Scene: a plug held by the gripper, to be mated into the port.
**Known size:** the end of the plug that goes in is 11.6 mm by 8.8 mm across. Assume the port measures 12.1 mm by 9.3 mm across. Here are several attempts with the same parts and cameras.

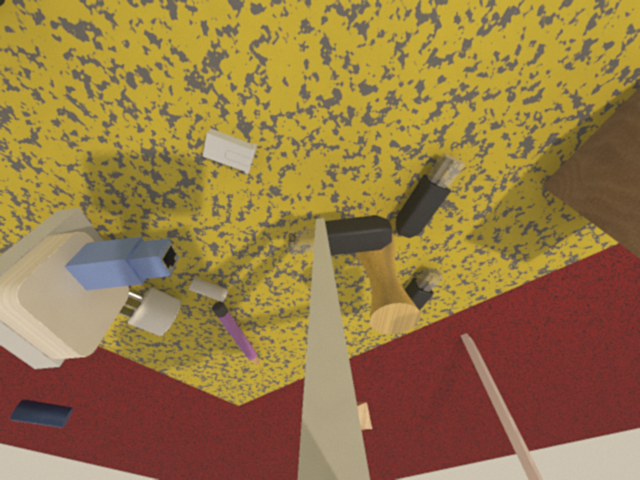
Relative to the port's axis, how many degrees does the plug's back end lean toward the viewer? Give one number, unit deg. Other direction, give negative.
0

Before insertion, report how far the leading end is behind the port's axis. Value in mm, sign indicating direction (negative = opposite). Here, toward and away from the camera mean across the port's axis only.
0.0

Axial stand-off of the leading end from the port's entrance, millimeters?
66.2 mm

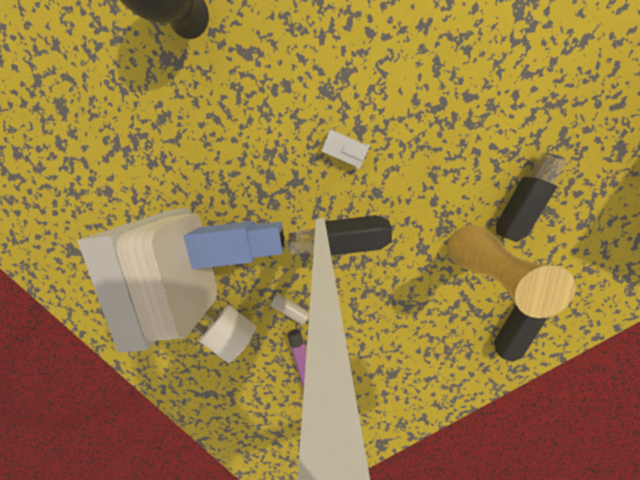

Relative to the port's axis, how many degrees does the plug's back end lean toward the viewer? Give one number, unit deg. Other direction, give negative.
-1

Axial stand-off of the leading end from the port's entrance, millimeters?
4.3 mm

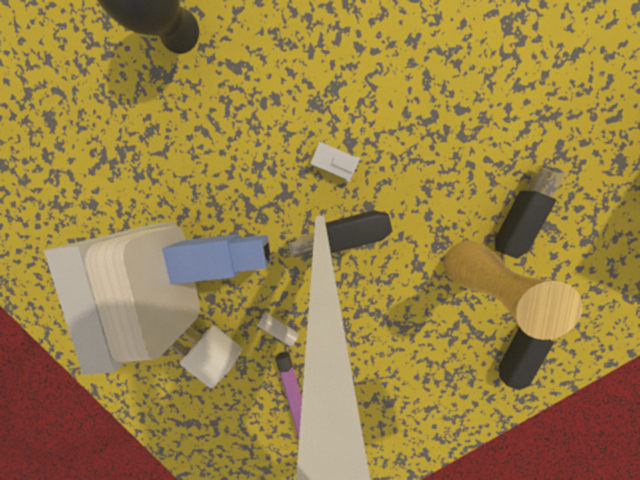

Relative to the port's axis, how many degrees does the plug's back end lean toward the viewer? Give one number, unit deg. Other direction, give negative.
1

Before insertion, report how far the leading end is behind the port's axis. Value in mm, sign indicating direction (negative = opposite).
5.5

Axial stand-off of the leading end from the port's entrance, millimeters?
11.5 mm

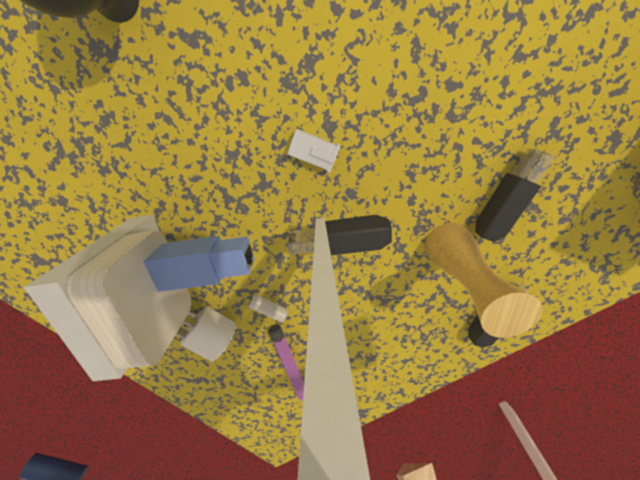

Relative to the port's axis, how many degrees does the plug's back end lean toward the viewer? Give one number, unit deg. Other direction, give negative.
3

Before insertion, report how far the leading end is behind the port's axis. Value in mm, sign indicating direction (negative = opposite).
6.0

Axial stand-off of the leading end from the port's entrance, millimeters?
20.9 mm

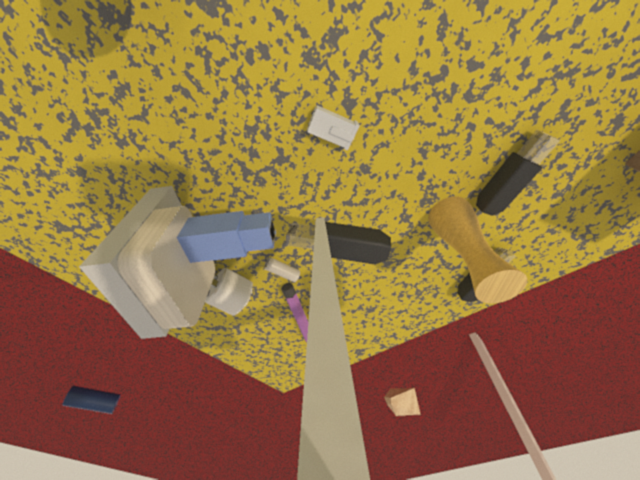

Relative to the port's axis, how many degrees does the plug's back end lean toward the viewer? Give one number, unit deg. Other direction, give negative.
3

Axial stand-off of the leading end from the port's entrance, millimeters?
10.5 mm

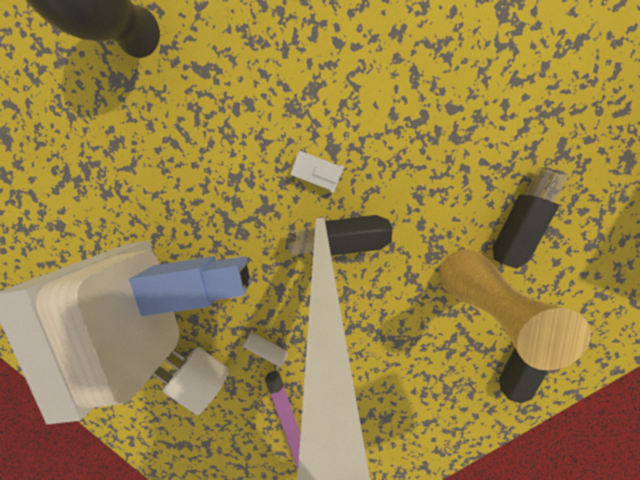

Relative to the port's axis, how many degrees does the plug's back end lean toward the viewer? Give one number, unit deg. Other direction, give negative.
0

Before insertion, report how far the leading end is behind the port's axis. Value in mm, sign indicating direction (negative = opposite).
17.6

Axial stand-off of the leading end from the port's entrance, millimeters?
20.3 mm

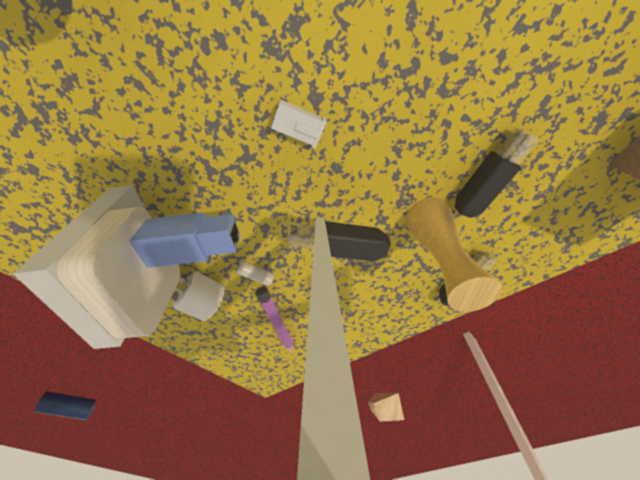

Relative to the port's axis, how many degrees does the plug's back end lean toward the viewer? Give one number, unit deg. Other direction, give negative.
-10

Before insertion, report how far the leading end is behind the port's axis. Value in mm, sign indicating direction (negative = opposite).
-2.1

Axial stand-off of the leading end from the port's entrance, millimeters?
28.9 mm

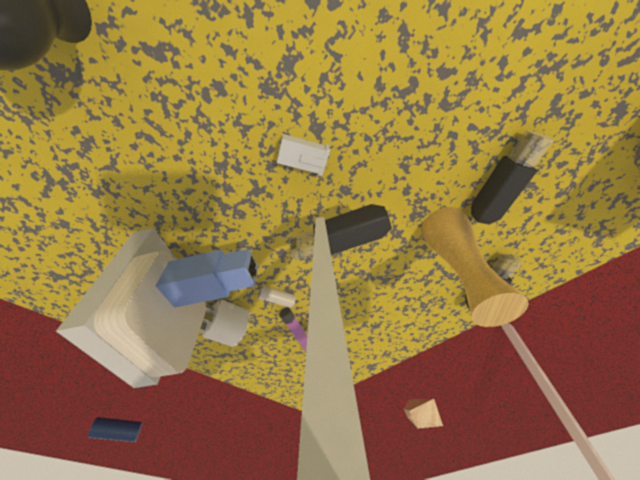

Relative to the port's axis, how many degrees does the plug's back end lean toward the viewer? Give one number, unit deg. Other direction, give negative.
4

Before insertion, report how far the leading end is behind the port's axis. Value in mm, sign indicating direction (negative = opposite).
0.4

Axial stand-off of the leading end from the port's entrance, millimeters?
23.5 mm
